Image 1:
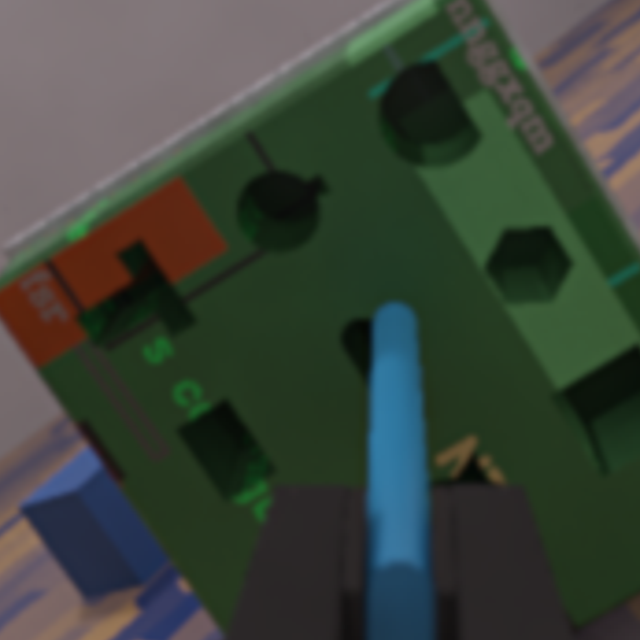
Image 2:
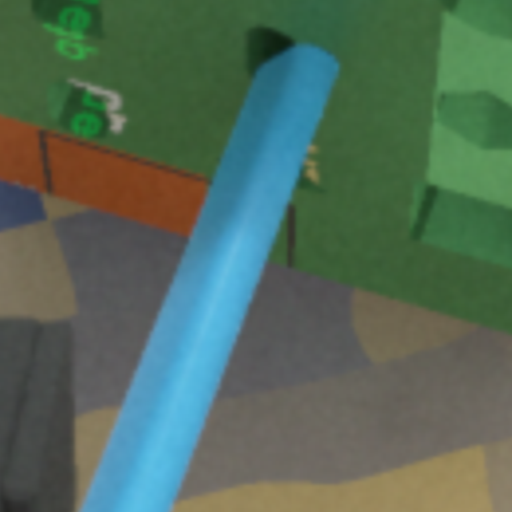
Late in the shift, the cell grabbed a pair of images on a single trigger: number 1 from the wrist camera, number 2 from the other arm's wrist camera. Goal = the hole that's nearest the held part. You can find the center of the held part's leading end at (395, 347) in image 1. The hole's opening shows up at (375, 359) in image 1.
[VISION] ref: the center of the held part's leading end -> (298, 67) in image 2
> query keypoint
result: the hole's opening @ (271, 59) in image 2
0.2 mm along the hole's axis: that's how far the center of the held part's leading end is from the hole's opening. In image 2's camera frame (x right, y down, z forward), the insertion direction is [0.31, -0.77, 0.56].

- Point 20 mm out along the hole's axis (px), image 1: (374, 398)
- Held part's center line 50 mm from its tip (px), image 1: (397, 458)
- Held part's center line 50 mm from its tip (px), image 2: (162, 416)
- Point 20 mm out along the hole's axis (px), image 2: (219, 190)
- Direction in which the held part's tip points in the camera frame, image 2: [0.31, -0.77, 0.56]
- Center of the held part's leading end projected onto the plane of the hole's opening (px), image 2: (298, 66)
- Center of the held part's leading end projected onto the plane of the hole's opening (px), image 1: (395, 347)
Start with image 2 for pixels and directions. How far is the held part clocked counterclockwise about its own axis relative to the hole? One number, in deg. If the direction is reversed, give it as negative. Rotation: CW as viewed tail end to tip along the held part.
-32
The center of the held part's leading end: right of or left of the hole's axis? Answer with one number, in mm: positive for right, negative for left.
4
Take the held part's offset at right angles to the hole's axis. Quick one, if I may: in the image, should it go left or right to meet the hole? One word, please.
left
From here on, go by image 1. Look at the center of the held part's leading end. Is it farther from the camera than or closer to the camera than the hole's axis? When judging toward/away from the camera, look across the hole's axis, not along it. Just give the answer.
Closer
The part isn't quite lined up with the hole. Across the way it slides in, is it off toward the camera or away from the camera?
toward
